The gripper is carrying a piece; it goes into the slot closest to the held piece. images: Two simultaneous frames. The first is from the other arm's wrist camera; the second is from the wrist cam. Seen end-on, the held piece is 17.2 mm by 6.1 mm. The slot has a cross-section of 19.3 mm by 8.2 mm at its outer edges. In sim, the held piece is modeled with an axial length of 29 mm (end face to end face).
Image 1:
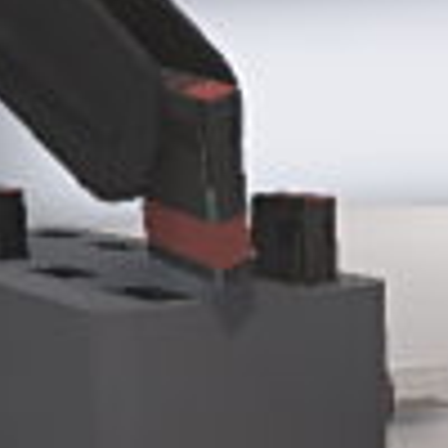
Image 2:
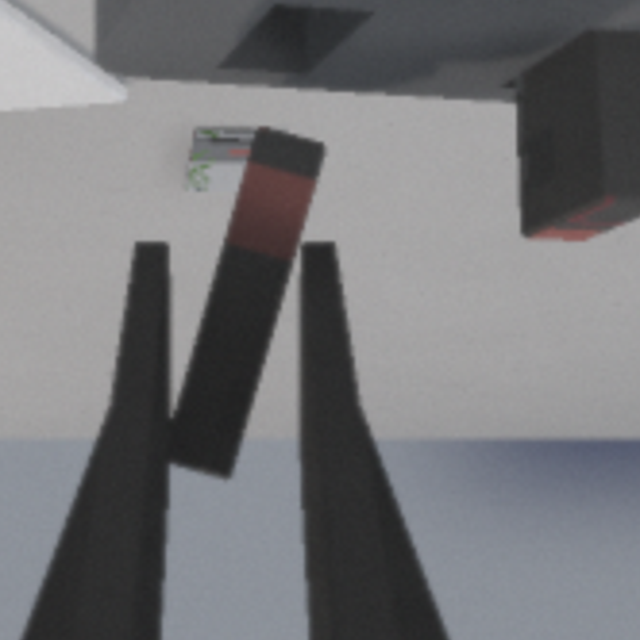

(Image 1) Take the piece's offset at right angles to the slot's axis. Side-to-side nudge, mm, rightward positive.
-7.9 mm
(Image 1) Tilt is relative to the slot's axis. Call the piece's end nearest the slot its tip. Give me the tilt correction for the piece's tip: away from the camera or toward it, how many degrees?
Toward the camera, 20.4°
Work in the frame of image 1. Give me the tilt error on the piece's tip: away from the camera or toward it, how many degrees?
Away from the camera, 20.4°
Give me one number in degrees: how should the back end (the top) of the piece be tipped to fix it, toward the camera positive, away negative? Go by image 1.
-20.4°
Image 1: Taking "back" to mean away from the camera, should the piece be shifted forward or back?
back
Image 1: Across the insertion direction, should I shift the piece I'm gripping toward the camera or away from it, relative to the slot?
I should shift it away from the camera.
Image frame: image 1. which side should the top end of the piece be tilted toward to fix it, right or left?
right
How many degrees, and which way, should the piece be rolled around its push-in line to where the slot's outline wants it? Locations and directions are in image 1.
14.2° clockwise.
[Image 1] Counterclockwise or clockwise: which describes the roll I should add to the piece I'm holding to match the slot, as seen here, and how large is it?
Clockwise, 14.2°.
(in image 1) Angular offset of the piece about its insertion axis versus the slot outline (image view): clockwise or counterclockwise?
counterclockwise
